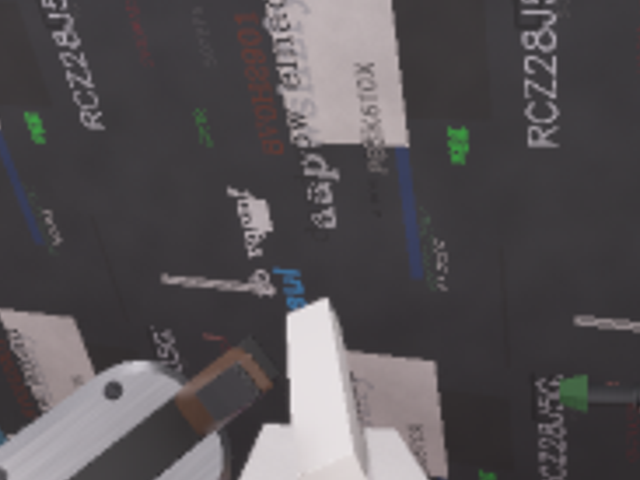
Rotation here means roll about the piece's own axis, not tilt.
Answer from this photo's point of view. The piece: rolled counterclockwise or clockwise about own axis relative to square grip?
Counterclockwise
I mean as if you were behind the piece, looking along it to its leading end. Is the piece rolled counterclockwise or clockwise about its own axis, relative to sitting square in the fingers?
Counterclockwise
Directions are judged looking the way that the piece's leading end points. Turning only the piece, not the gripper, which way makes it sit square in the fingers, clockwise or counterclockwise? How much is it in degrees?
27° clockwise
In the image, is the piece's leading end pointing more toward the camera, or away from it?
Away
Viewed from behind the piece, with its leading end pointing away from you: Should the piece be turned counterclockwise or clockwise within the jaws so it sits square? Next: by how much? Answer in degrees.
27° clockwise
